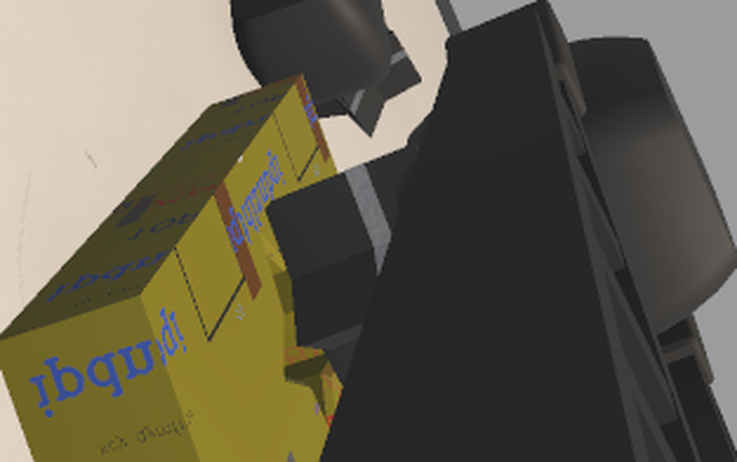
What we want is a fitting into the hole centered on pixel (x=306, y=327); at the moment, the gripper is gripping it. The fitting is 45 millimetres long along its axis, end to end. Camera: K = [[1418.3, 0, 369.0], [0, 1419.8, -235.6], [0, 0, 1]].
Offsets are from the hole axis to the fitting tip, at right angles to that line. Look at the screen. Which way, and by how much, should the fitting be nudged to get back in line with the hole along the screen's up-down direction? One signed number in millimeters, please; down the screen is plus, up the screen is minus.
+3.5 mm

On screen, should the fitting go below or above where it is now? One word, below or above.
below

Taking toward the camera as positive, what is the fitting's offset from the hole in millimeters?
30.0 mm

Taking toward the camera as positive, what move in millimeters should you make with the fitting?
-30.0 mm

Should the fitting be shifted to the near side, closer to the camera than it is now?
No

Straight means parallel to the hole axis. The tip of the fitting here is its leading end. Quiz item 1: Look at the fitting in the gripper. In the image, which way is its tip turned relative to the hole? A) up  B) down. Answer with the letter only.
B

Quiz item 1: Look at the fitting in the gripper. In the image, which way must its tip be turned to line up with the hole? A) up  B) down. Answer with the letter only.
A

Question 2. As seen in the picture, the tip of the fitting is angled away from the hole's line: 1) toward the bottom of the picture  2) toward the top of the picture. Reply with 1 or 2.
1
